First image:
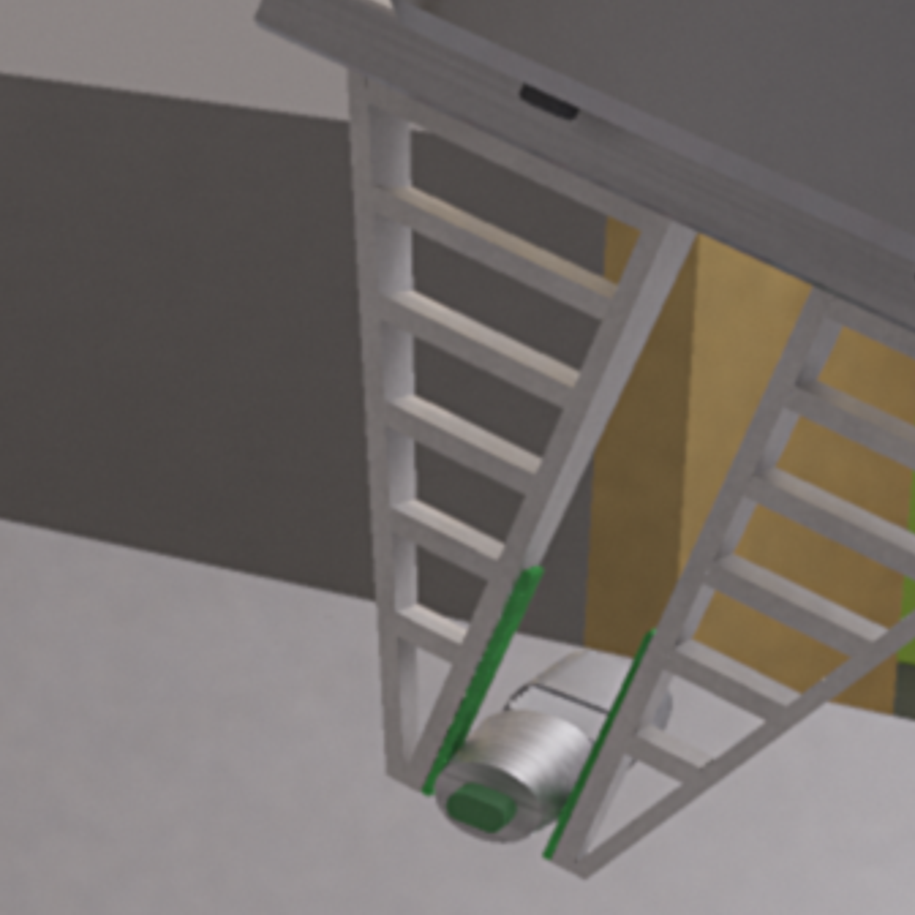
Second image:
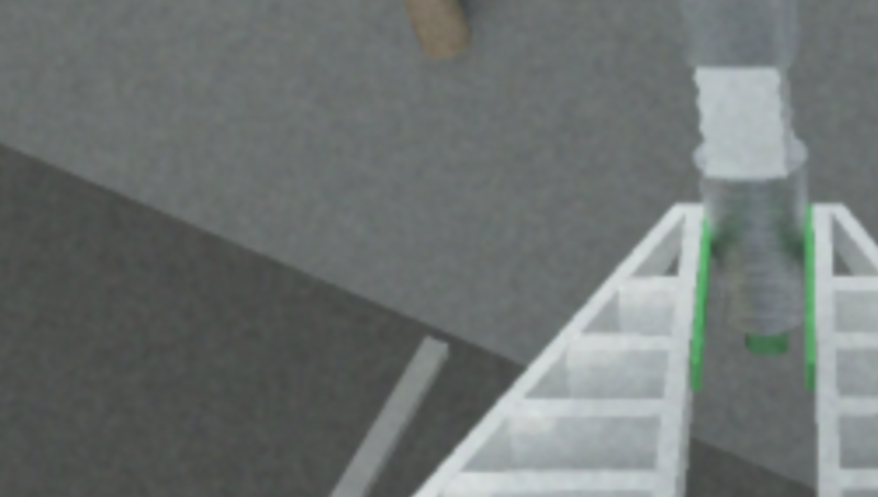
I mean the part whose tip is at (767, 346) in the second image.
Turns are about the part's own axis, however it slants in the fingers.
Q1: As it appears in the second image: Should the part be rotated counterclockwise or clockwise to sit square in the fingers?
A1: counterclockwise

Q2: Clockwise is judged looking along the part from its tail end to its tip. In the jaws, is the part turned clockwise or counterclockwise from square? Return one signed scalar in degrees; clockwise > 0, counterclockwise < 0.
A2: +5
